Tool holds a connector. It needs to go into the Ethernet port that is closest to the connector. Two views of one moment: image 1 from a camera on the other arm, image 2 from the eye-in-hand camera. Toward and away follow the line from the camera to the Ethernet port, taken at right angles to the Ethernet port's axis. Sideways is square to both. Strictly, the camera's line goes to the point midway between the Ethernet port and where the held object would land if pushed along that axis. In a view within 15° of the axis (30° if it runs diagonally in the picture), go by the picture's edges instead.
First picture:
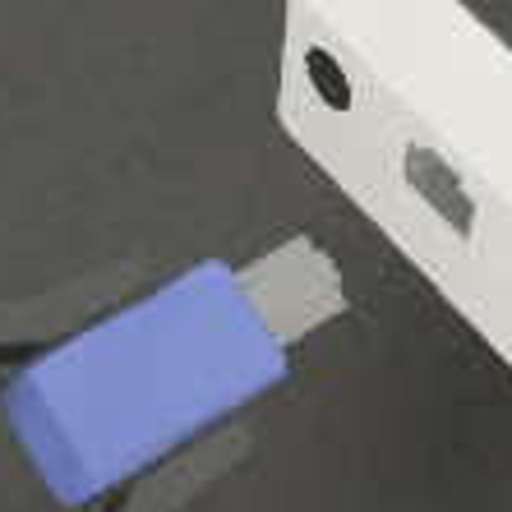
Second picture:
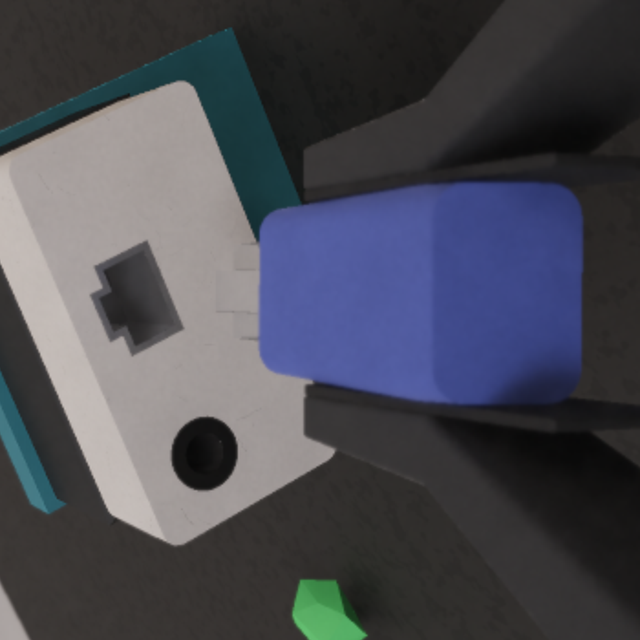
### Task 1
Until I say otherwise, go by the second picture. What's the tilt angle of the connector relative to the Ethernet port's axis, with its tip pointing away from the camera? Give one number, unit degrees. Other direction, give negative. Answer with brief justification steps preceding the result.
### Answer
If it were straight, the connector would be seen about 33° from end-on
It's seen about 23° from end-on
Its back end leans 33 - 23 = 10° closer to the camera, so its tip points farther from the camera
So: 10
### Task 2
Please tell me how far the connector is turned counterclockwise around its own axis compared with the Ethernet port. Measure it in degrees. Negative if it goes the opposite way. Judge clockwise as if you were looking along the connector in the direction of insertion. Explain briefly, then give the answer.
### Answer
Across its tip, its midline runs from (258, 337) to (258, 244)
Matched to the Ethernet port, that would run from (277, 333) to (239, 248)
So it's rolled about 25° clockwise
So: -25
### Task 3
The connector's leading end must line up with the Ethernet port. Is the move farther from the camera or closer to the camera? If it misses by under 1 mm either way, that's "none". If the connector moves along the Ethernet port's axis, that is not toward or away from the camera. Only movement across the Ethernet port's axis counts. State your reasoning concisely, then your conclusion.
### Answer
The second picture: tip at (258, 291), Ethernet port at (139, 298)
The first picture: tip at (315, 275), Ethernet port at (438, 189)
Let g be the gap along the axis, d the offset away from the second picture's camera, and s the offset downward in the second picture
s ≈ -1.5 mm
In the second picture it looks 14.4 mm out along the axis: 0.46 g + 0.89 d + 0.01 s = 14.4
In the first picture it looks 21.0 mm out along the axis: 0.89 g + 0.46 d = 21.0
Solving: g = 20.8 mm, d = 5.5 mm
So: closer
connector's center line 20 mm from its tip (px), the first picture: (210, 340)
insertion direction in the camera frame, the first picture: [0.83, -0.43, 0.36]
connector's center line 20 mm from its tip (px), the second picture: (335, 291)
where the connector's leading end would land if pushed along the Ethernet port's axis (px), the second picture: (174, 289)
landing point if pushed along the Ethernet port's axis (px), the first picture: (428, 207)
